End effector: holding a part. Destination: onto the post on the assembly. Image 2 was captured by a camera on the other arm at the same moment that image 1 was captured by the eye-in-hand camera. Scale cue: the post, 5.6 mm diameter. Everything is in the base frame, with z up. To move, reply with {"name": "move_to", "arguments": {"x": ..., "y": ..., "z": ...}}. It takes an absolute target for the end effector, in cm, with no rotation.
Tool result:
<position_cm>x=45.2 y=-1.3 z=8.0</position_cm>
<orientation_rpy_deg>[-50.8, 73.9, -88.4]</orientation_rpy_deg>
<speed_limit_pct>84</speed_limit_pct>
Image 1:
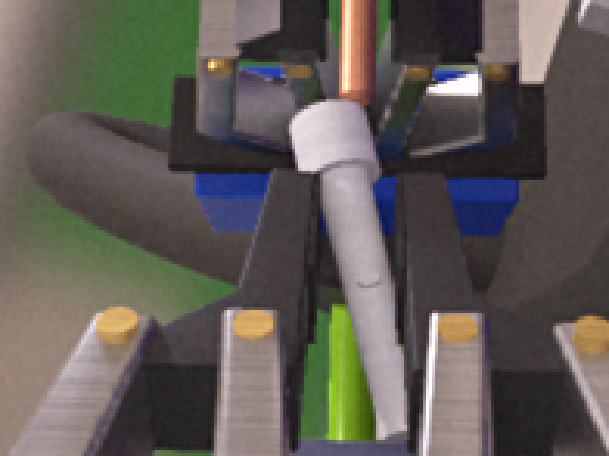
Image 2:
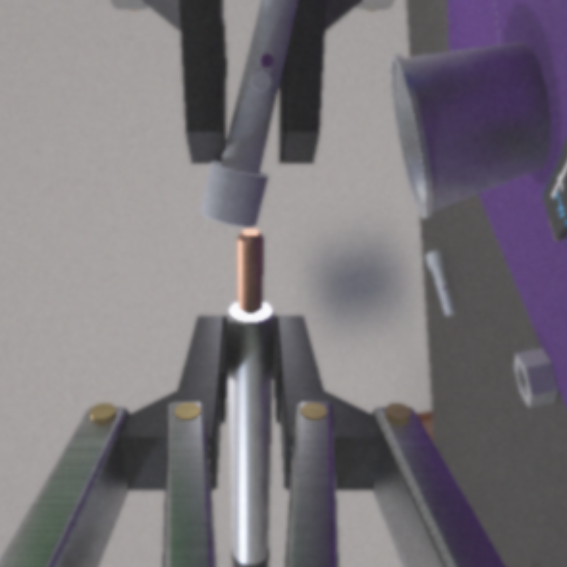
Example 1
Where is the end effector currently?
x=45.2 y=-1.3 z=8.0

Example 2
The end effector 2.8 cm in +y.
{"name": "move_to", "arguments": {"x": 45.2, "y": 1.5, "z": 8.0}}

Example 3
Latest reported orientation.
[-50.8, 73.9, -88.4]
